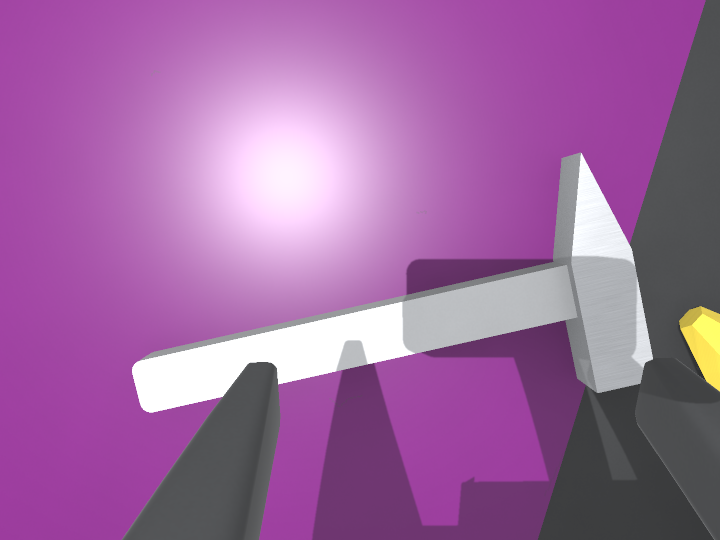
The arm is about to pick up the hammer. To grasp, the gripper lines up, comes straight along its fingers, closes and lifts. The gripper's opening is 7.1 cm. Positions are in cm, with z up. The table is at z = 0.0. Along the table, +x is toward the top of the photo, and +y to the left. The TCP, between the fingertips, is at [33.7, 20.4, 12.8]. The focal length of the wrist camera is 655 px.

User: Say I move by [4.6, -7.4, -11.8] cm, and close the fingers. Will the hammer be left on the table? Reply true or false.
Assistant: false

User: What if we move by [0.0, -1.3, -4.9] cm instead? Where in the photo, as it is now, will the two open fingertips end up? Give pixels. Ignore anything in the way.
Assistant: [347, 345] and [609, 342]

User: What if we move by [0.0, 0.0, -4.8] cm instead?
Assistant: [300, 345] and [563, 342]

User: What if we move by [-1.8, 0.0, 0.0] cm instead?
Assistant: [279, 483] and [636, 479]

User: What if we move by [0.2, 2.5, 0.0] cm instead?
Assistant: [151, 383] and [513, 379]

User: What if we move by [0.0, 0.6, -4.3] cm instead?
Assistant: [276, 349] and [547, 346]
